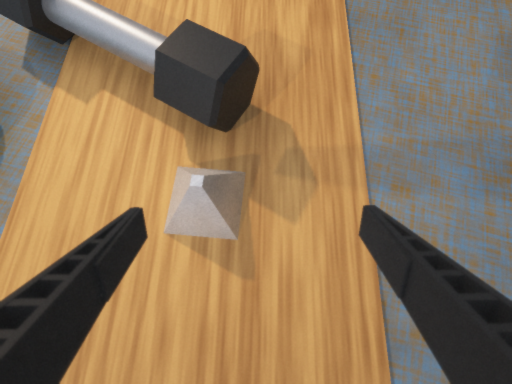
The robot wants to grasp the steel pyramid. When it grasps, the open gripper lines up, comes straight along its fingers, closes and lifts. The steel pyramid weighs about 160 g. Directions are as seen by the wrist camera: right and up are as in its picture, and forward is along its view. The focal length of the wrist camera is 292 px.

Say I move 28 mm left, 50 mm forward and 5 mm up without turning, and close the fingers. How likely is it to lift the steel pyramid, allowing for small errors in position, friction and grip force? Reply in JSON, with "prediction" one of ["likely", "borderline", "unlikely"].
{"prediction": "borderline"}
